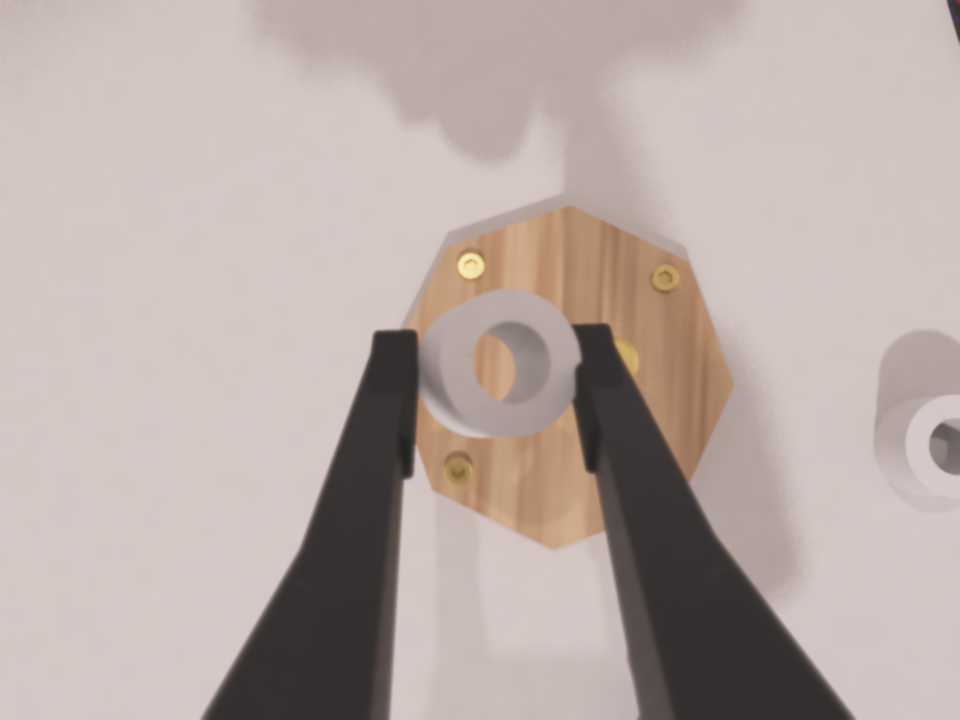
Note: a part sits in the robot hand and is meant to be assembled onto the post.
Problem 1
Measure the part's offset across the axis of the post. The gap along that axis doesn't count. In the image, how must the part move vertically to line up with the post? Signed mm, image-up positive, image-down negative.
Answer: +2 mm

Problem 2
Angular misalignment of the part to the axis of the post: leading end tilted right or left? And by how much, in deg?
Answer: Left, 17°

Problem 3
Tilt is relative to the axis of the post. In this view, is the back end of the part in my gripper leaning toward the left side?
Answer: No
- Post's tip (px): (613, 360)
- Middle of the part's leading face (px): (480, 370)
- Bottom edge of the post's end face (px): (614, 380)
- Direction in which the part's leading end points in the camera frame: [-0.30, 0.08, 0.95]

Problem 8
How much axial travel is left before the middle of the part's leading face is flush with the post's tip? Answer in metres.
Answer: Can't tell exactly from nearly end-on: about 0.000 to 0.010 m. A look from the side would settle it.
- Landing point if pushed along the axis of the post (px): (479, 373)
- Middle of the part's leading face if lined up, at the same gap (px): (620, 356)
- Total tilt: 17°
